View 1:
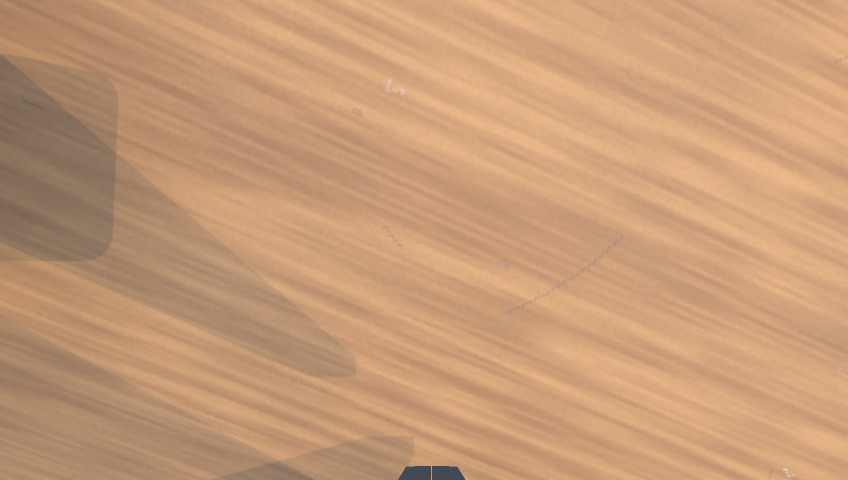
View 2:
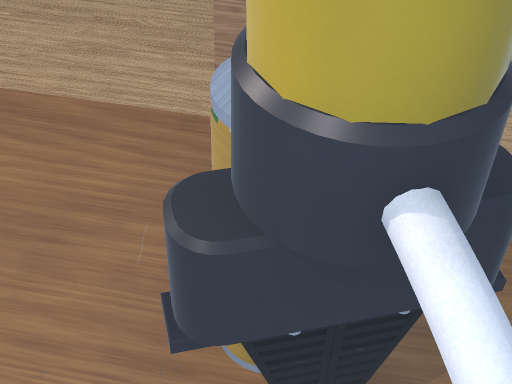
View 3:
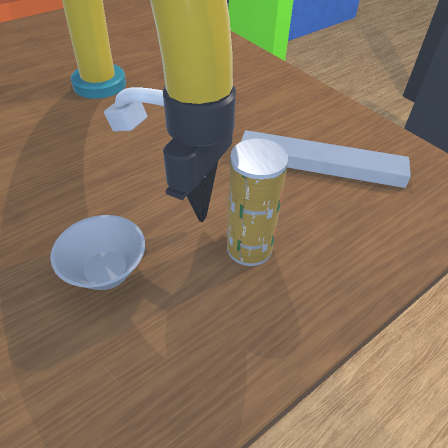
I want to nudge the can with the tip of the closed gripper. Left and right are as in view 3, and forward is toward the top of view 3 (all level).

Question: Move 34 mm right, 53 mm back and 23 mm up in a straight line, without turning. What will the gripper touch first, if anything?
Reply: The can
